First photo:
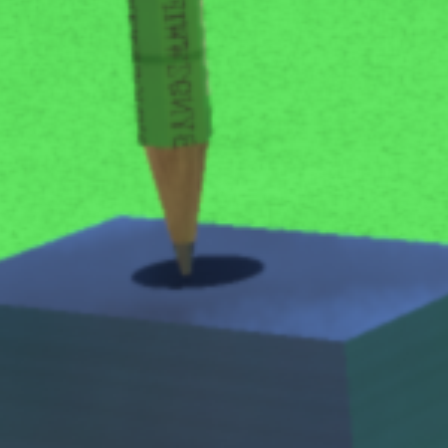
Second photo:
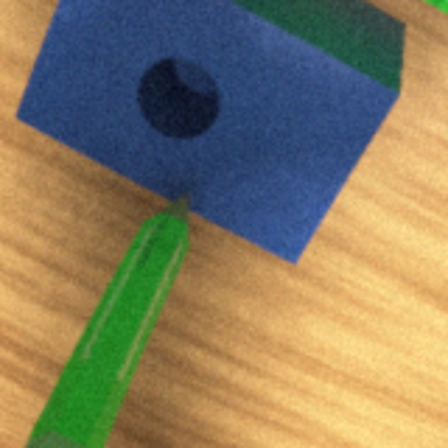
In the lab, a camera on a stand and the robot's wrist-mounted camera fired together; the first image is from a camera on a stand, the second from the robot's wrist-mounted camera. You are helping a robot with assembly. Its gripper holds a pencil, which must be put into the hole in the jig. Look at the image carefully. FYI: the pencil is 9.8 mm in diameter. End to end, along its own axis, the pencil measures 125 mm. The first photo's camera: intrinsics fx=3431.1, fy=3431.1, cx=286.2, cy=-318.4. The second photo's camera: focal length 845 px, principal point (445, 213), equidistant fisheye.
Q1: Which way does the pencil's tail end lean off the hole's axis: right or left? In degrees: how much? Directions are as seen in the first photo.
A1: 0 deg
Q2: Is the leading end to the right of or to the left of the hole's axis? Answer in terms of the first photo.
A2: Left
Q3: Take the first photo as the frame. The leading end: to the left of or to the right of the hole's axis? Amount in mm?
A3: 1.5 mm left
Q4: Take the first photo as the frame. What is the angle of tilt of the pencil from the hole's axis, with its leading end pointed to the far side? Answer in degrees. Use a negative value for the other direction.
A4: 0
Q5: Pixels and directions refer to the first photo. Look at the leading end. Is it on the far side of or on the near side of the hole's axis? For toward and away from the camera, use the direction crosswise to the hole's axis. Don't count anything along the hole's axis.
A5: Near side
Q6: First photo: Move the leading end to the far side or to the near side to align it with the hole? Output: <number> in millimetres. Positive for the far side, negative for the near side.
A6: 18.8
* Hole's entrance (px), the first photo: (197, 271)
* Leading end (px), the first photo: (186, 274)
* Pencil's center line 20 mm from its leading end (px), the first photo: (174, 114)
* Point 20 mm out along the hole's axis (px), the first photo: (185, 118)
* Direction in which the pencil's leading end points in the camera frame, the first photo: [0.07, 0.99, 0.07]
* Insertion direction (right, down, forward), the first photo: [0.08, 0.99, 0.07]
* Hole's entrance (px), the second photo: (178, 99)
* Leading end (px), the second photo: (187, 193)
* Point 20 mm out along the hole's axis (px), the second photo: (149, 138)
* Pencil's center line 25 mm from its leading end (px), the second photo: (155, 257)
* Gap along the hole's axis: 4.4 mm
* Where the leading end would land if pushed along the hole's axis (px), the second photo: (192, 184)
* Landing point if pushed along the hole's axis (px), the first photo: (188, 308)
